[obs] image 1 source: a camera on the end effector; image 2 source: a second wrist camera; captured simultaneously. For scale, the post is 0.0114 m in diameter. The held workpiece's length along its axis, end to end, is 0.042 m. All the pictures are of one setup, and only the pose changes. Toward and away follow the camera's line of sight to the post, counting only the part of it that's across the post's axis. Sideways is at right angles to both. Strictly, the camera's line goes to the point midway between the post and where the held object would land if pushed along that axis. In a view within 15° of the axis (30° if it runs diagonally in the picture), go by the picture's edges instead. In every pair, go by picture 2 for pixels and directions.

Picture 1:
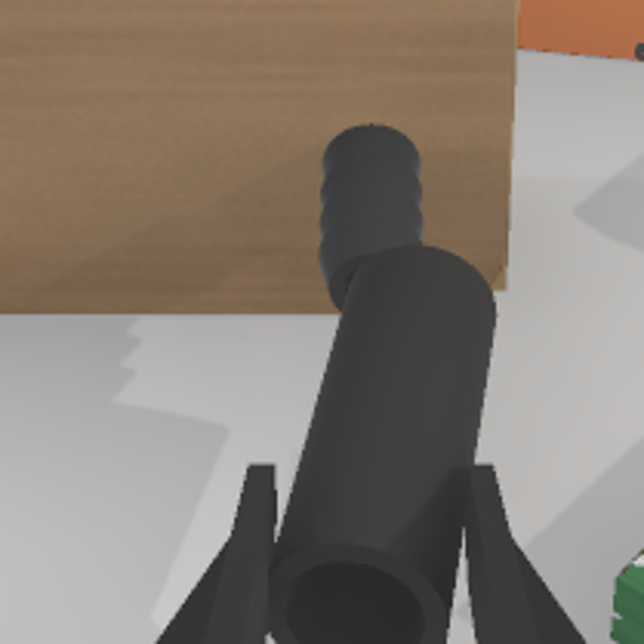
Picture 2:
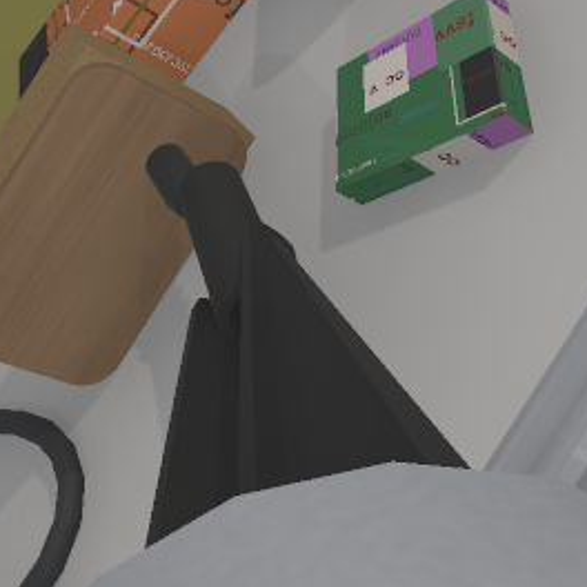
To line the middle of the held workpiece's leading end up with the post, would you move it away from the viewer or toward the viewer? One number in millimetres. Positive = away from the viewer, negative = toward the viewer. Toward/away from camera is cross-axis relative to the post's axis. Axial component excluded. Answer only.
1

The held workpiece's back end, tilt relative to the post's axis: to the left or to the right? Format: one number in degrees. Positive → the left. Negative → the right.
9

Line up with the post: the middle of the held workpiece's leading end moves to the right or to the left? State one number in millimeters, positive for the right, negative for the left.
-5

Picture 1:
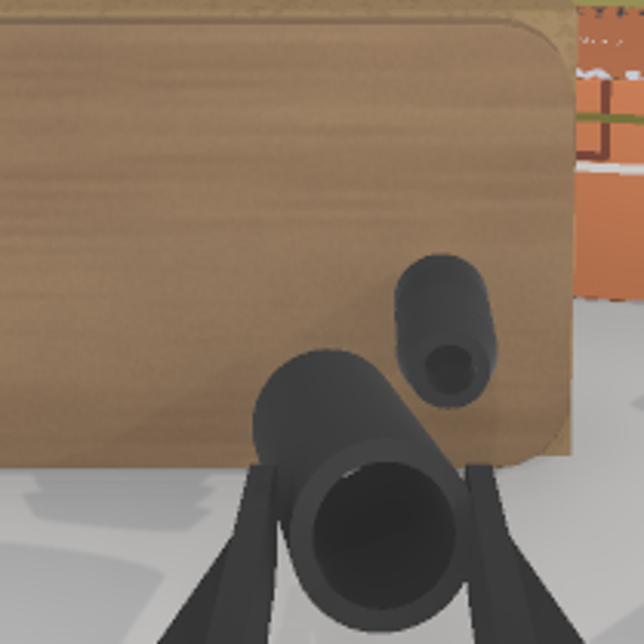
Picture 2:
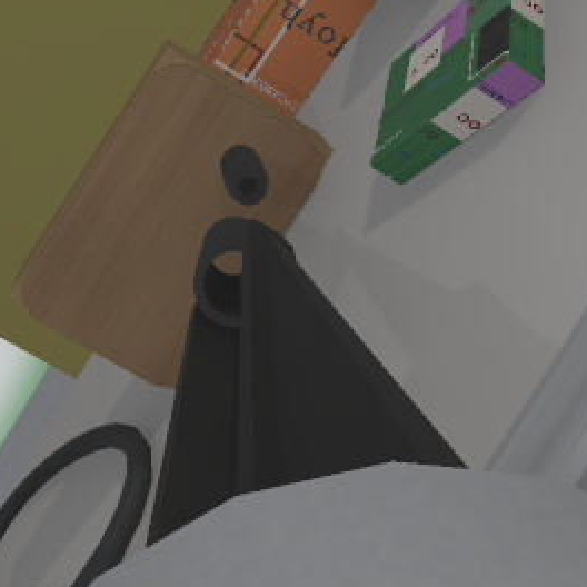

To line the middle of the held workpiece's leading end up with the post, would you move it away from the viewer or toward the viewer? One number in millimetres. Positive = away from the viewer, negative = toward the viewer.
-11

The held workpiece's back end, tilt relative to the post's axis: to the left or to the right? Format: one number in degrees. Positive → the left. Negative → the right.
1

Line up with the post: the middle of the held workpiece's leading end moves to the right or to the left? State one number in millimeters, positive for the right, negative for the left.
8

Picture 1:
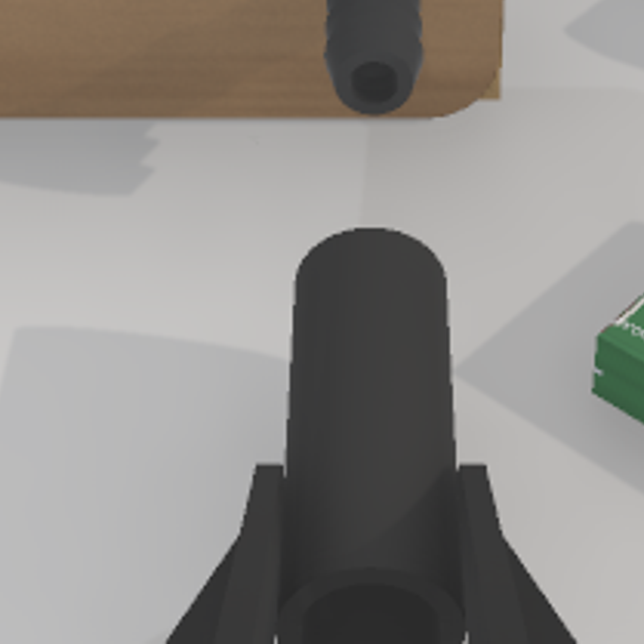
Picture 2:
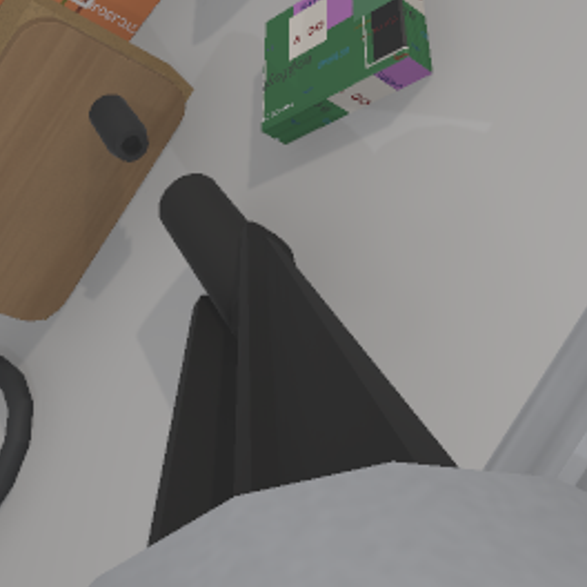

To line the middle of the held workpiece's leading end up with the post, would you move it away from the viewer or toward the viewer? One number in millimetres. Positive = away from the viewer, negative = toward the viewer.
-8

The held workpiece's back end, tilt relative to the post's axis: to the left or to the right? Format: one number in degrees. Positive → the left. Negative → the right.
0

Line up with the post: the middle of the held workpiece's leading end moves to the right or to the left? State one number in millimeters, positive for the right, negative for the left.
-3

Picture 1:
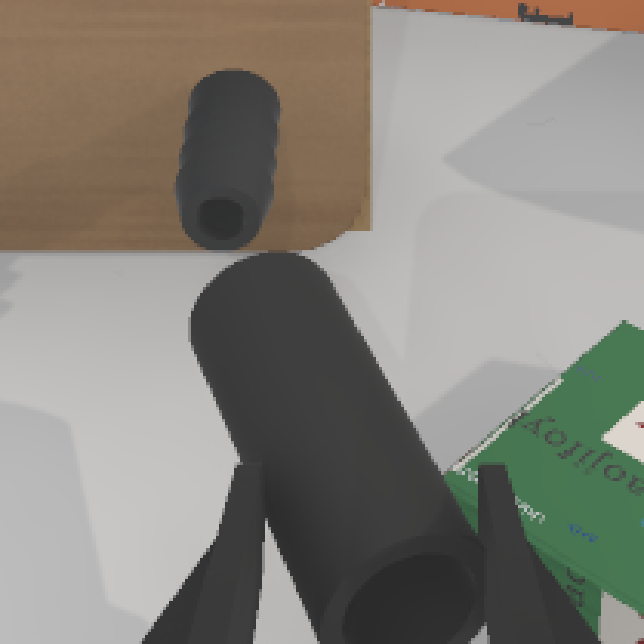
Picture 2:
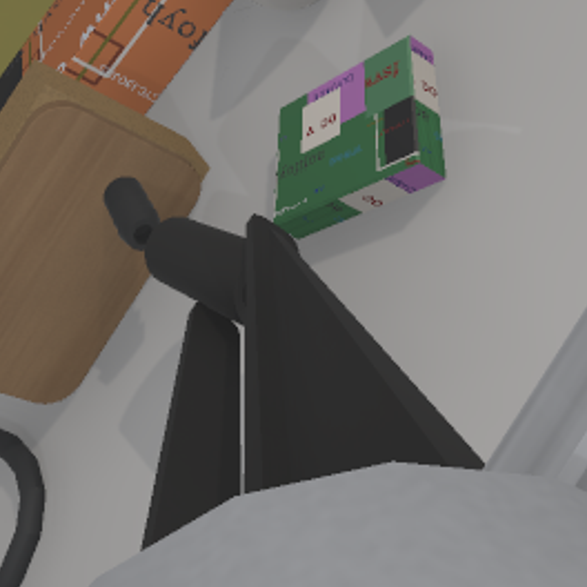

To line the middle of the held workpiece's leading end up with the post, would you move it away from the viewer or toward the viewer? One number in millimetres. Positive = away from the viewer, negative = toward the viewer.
3

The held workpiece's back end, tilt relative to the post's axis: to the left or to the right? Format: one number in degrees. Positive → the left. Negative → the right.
-16

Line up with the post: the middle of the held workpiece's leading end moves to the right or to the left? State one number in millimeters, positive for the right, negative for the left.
-5
